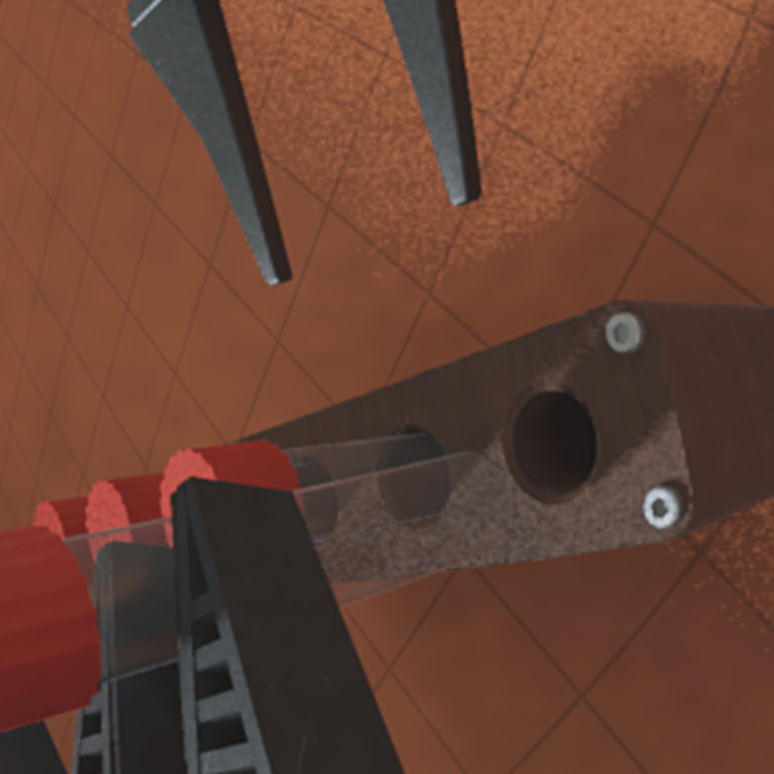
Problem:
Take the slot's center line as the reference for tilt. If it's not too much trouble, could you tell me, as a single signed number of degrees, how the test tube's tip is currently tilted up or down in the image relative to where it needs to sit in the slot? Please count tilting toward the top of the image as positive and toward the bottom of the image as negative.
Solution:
+3°
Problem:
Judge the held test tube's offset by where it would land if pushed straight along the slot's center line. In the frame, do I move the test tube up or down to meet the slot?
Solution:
up
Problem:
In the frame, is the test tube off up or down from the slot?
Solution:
down
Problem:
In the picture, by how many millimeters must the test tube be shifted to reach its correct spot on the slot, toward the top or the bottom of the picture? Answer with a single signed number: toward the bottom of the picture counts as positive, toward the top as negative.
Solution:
-7 mm
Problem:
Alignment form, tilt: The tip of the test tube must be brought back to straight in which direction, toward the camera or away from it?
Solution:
The tip must be brought back 3° toward the camera.
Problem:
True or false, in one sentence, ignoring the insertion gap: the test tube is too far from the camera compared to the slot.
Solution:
True, it is too far from the camera.
